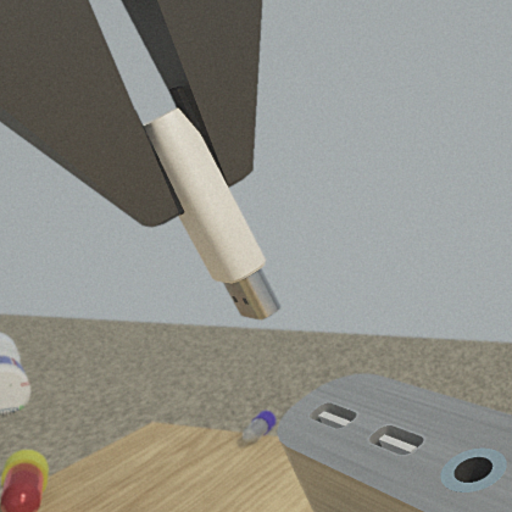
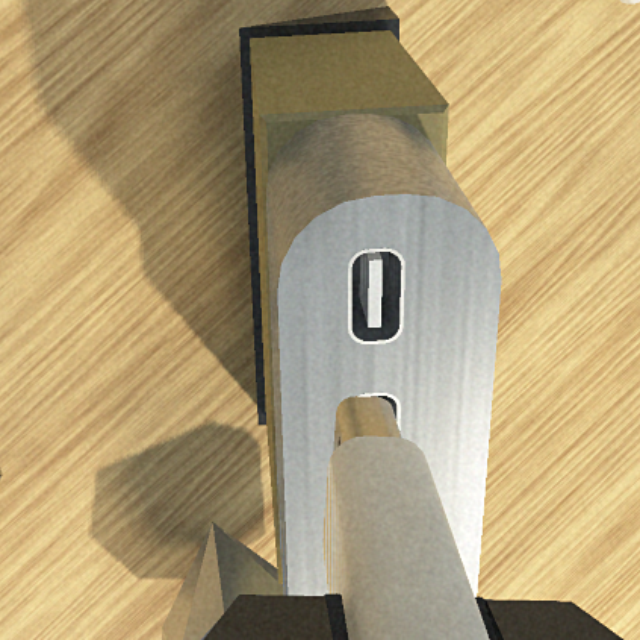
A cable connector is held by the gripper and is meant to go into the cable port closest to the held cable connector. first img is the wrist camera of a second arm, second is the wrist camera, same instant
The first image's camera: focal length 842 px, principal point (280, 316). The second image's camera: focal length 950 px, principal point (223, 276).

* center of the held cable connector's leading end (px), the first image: (261, 311)
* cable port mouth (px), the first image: (332, 415)
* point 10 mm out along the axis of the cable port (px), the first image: (316, 378)
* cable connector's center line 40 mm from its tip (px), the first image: (165, 132)
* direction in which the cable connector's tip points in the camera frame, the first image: [0.44, 0.84, 0.30]
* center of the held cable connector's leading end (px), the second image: (361, 450)
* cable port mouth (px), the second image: (376, 297)
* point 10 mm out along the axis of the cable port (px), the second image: (388, 335)
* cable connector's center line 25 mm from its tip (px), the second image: (400, 622)
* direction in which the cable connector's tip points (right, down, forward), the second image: [0.02, -0.33, 0.94]
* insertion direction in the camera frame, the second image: [0.00, -0.43, 0.90]
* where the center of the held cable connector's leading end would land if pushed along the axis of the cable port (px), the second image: (329, 305)
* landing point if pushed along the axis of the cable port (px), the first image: (315, 431)
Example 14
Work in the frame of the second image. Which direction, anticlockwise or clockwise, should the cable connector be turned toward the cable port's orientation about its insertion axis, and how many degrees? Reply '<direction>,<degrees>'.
anticlockwise,5
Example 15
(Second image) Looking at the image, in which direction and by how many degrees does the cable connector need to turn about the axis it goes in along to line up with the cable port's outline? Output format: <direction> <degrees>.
counterclockwise 5
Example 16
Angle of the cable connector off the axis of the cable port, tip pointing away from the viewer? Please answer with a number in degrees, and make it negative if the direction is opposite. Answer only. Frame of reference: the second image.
6
